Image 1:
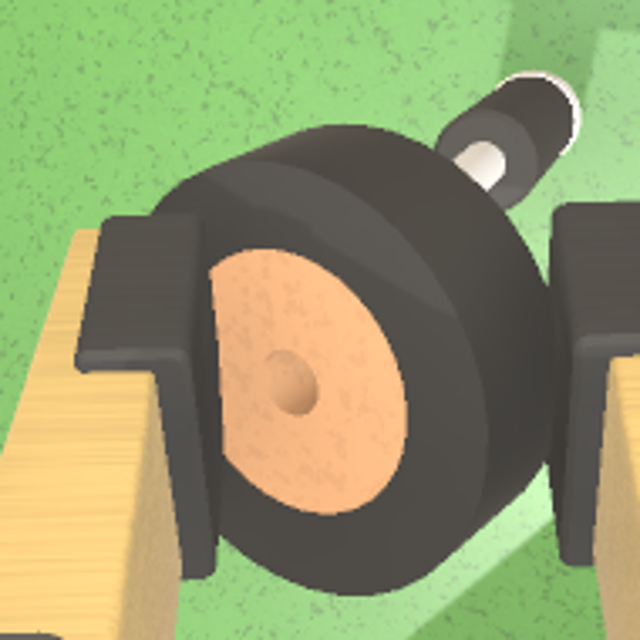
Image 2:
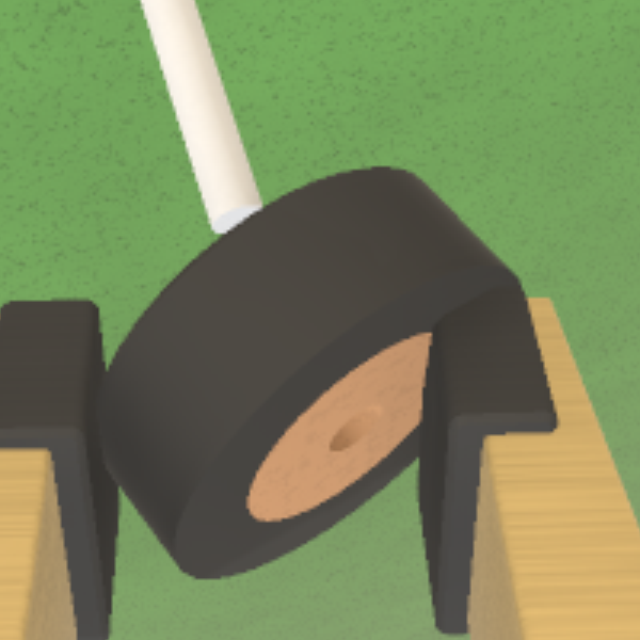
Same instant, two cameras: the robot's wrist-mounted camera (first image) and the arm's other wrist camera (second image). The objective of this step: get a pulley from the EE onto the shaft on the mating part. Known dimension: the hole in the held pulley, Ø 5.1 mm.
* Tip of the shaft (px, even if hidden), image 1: (401, 239)
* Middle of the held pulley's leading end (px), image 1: (381, 327)
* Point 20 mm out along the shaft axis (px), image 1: (336, 300)
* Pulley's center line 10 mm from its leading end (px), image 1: (304, 374)
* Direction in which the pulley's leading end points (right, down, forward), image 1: [0.55, -0.23, 0.80]
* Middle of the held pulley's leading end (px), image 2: (264, 320)
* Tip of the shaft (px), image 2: (238, 220)
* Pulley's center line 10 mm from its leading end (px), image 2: (342, 411)
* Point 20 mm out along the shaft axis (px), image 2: (308, 435)
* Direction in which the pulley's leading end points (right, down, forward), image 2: [-0.60, -0.65, 0.46]
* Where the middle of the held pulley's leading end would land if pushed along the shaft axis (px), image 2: (225, 199)
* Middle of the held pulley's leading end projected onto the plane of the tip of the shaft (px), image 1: (414, 290)
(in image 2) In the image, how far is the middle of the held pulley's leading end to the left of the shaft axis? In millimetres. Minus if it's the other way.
1
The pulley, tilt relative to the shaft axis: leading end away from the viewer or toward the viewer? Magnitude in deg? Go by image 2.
Away, 4°
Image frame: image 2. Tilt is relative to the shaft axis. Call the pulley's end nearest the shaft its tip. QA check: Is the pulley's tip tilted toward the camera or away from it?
The tip is tilted 4° away from the camera.
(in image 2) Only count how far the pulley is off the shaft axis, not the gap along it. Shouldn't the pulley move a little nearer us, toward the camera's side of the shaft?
No
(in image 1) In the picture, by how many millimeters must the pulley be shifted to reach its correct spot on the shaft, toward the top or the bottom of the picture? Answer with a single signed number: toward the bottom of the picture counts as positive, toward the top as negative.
-4 mm
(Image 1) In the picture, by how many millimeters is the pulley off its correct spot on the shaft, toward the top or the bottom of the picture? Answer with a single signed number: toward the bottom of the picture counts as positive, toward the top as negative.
+4 mm
